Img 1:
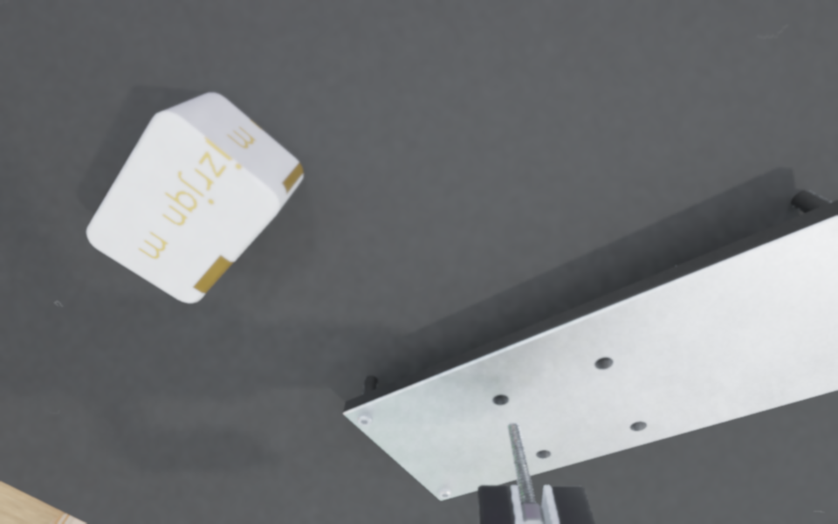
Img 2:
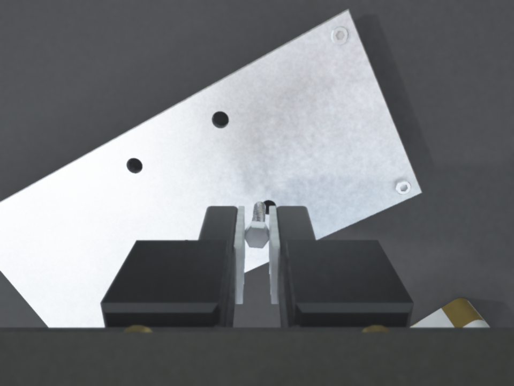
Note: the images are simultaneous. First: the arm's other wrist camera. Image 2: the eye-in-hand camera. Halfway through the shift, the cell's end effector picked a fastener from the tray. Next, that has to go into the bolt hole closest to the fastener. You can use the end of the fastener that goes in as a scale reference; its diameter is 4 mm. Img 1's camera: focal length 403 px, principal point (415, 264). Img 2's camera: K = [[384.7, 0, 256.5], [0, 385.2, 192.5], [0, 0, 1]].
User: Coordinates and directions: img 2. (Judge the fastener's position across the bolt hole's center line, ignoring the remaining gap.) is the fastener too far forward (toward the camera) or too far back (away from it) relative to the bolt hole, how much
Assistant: too far forward, 3 mm
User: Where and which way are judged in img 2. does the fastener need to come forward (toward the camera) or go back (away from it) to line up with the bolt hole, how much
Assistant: back, 3 mm
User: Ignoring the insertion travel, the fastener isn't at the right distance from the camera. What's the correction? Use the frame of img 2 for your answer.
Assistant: Move it farther from the camera.
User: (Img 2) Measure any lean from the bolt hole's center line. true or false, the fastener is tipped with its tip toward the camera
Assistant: false
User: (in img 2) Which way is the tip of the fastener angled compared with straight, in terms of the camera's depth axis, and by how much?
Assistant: Away from the camera, 5°
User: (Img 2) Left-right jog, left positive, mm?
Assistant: -3 mm
